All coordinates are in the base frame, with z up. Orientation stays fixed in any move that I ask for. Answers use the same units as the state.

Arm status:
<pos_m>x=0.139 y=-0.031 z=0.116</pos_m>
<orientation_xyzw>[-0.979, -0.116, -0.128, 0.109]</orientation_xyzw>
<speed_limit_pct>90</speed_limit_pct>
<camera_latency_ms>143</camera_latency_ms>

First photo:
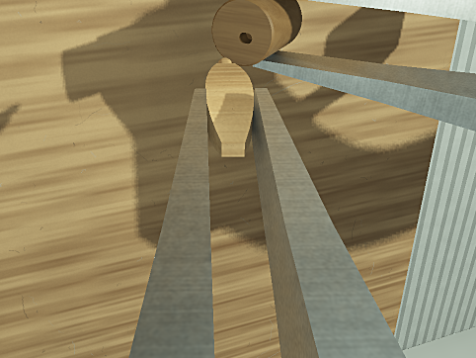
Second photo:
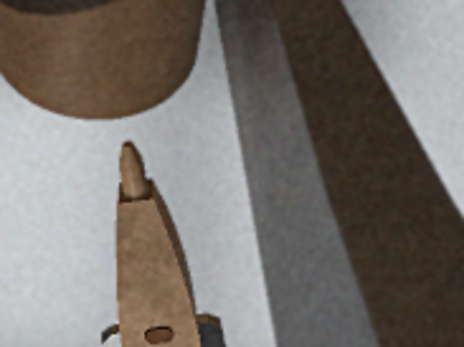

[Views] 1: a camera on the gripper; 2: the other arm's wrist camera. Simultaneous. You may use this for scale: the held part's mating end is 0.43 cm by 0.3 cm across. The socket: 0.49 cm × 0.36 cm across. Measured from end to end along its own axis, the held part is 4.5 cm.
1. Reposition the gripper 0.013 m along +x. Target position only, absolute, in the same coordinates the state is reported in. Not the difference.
x=0.152 y=-0.031 z=0.116
